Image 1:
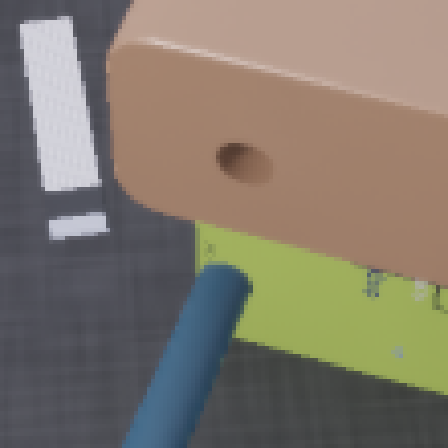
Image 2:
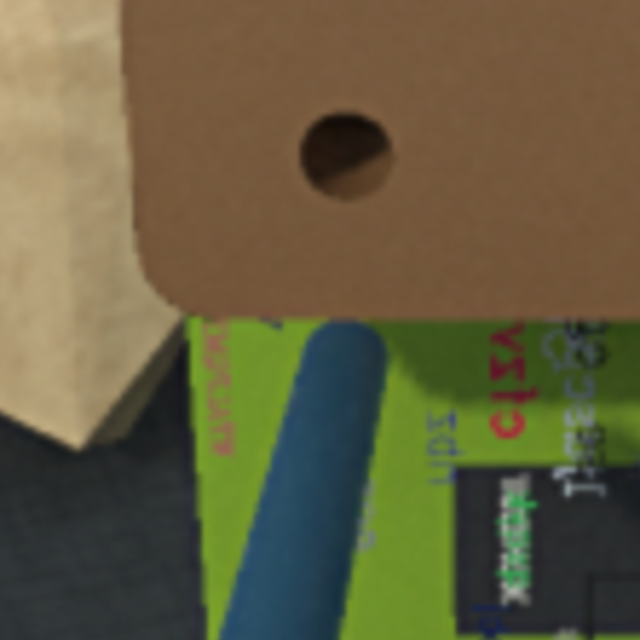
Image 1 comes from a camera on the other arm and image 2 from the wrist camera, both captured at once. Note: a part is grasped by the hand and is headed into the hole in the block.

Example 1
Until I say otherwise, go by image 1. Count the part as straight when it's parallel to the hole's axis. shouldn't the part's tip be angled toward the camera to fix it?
yes
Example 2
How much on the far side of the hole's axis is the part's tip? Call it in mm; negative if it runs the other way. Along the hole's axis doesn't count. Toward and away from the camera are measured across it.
12.6
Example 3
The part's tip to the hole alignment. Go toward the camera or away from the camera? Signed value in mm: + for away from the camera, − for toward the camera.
-12.6
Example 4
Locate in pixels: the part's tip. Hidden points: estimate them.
(226, 281)
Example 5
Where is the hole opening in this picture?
(245, 164)
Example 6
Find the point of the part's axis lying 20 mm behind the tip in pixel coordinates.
(167, 419)
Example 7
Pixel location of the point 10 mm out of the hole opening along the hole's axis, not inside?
(216, 233)
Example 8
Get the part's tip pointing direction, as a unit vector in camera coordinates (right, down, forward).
[0.28, -0.67, 0.68]
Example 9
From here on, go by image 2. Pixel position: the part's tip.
(345, 360)
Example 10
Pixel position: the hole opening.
(346, 156)
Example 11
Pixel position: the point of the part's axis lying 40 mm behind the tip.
(286, 611)
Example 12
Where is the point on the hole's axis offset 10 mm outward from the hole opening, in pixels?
(335, 206)
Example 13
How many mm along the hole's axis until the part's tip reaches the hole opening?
6.8 mm
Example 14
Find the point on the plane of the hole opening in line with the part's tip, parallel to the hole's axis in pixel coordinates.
(352, 321)
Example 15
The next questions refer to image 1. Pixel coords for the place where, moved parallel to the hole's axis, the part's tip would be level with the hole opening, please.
(244, 235)
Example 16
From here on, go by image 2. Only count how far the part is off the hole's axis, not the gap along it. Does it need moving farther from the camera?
No.
